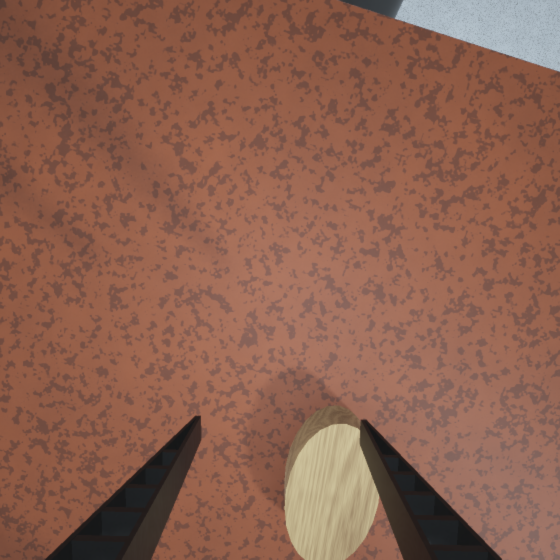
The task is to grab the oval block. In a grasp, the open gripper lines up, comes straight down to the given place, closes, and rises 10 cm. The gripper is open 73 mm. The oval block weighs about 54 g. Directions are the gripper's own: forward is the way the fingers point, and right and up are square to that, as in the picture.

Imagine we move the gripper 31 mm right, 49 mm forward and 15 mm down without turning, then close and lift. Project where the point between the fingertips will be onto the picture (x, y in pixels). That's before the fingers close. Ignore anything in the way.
(329, 406)

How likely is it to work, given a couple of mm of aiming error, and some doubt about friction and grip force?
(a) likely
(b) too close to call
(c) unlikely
c
